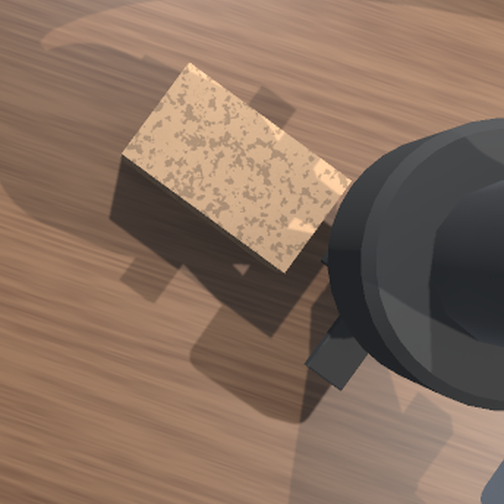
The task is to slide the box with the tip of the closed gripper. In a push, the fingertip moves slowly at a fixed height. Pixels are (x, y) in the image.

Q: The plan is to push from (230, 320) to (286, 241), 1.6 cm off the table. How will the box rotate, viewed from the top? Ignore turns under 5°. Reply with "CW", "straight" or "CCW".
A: CCW
